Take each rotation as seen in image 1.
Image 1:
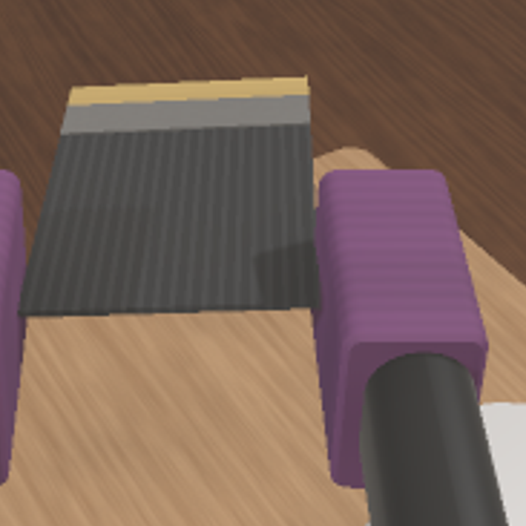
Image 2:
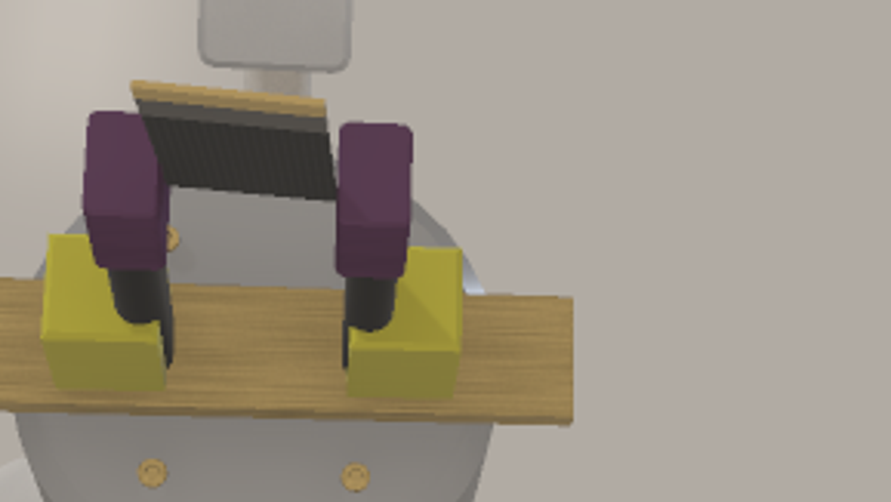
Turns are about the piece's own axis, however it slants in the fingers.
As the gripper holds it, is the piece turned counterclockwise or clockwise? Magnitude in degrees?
counterclockwise, 5 degrees
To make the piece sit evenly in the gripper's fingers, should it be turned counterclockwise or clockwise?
clockwise
